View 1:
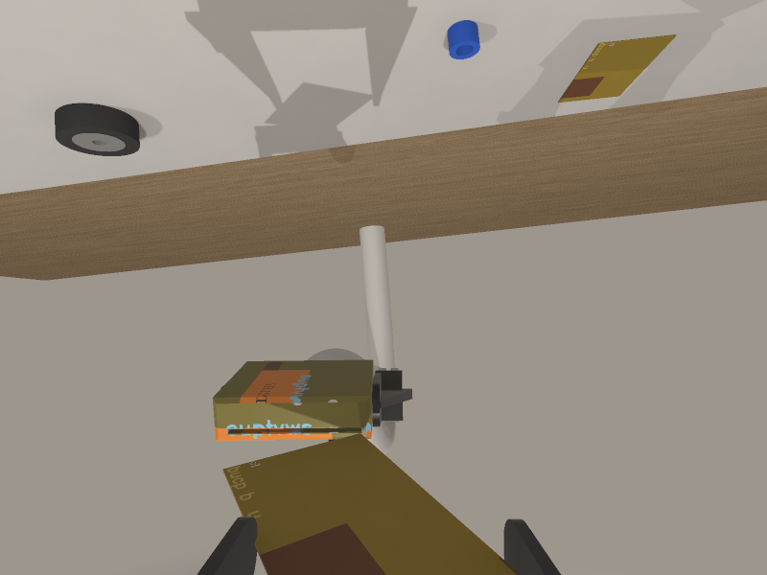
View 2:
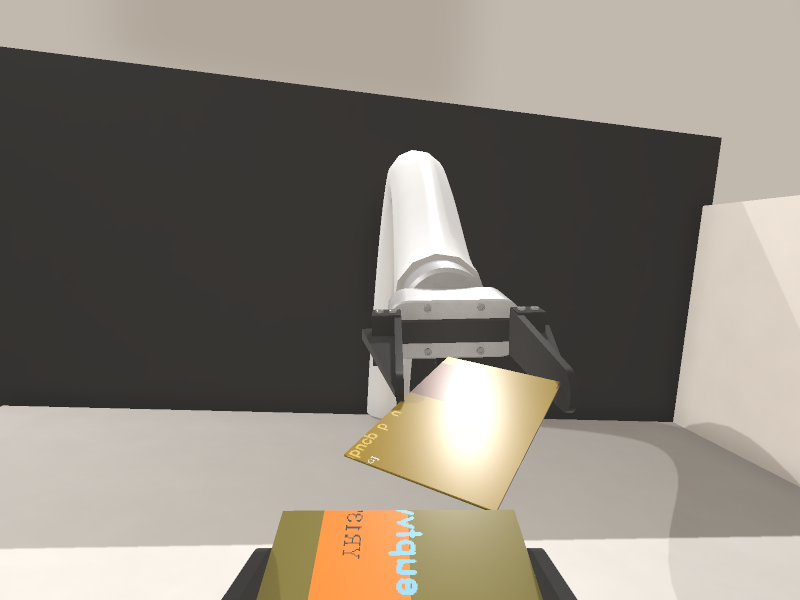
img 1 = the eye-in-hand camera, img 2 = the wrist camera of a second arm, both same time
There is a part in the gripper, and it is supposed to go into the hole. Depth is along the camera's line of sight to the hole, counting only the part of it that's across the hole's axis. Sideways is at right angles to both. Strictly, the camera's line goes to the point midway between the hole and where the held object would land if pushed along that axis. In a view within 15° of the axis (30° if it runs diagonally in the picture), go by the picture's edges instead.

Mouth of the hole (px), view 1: (294, 430)
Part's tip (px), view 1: (296, 450)
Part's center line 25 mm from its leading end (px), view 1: (322, 483)
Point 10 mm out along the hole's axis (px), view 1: (289, 442)
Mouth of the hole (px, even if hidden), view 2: (402, 518)
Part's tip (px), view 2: (413, 481)
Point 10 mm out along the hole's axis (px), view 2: (401, 493)
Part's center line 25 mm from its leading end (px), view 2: (446, 439)
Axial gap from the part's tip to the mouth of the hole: 14.2 mm
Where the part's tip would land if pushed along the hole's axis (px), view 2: (415, 516)
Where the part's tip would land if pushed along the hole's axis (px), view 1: (303, 432)

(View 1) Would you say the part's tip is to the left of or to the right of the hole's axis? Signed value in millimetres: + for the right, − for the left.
3.7

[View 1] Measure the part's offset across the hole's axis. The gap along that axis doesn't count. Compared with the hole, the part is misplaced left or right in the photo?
Right

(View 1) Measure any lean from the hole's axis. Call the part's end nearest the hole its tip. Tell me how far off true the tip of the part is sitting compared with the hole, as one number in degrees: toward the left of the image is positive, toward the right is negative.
28°

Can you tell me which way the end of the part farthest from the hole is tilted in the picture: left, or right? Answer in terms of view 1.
Right
